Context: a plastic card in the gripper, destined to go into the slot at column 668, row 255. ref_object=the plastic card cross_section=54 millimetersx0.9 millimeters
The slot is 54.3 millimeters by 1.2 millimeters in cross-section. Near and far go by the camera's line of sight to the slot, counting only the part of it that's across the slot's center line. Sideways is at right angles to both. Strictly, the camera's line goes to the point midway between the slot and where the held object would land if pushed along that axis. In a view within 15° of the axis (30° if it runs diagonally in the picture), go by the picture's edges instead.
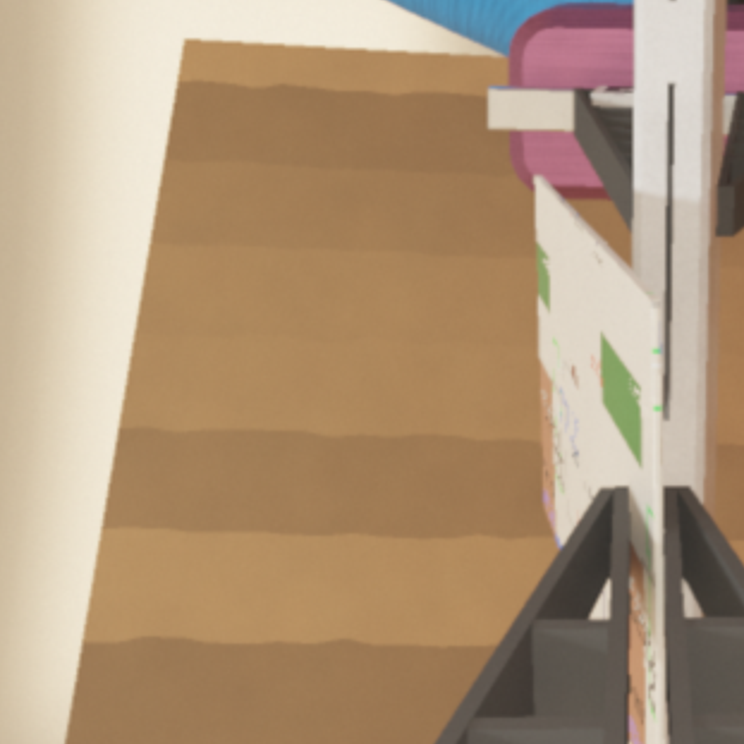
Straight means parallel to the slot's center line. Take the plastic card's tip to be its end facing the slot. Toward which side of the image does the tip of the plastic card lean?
Left

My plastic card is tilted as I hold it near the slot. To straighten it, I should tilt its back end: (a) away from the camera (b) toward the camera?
a

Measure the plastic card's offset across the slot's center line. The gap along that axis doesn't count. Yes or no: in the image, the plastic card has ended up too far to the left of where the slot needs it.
Yes

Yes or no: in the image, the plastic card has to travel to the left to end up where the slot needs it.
No

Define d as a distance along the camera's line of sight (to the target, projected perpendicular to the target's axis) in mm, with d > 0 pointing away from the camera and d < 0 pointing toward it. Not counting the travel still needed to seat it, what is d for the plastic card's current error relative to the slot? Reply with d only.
21.3

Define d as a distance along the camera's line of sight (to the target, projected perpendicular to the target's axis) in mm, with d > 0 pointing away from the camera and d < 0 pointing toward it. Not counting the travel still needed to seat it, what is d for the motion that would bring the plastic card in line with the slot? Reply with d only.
-21.3
